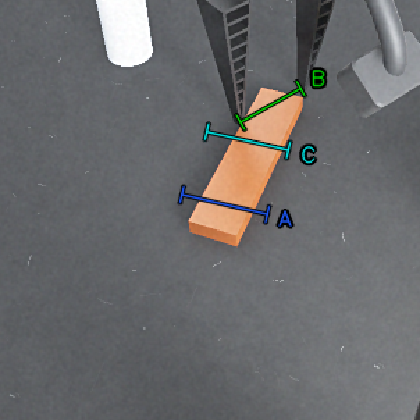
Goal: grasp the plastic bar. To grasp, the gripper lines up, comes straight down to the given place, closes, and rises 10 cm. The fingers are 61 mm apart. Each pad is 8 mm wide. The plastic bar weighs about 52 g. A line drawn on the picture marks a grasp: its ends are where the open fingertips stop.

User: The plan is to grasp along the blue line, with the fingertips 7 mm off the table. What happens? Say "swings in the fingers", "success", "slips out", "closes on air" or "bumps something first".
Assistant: success
